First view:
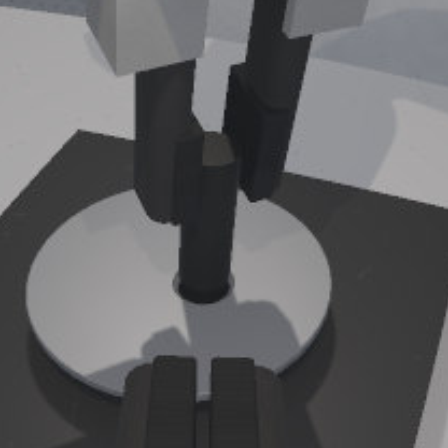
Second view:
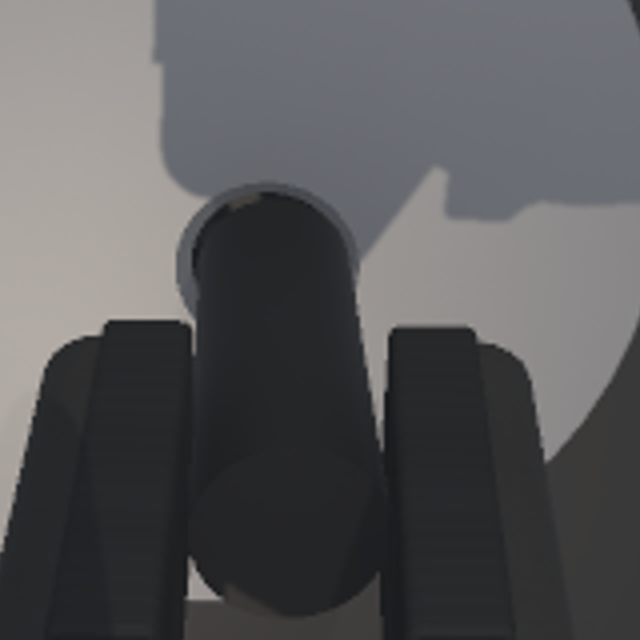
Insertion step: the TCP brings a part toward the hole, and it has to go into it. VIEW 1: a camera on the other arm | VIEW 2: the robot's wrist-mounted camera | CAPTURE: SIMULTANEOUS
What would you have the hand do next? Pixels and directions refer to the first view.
Swing the part's rear end 4° left and 2° to the far side, pivoting on its leading end. Move the part 1.5 mm to the near side. Then slide it straight in.
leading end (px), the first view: (204, 273)
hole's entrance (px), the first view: (203, 282)
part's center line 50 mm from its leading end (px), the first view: (212, 152)
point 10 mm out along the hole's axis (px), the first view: (202, 260)
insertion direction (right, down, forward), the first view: [-0.03, 0.72, 0.69]
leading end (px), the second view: (274, 268)
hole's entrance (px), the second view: (267, 269)
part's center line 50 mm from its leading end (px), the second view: (290, 524)
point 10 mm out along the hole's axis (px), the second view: (265, 303)
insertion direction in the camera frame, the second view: [-0.07, -0.32, 0.94]
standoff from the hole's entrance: 2.9 mm
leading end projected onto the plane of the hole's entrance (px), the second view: (274, 259)
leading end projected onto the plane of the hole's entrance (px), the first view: (204, 279)

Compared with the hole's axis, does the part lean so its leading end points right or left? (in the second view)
left

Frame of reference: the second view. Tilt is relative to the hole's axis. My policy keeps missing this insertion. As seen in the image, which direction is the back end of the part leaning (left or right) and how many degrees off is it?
Right, 3 degrees
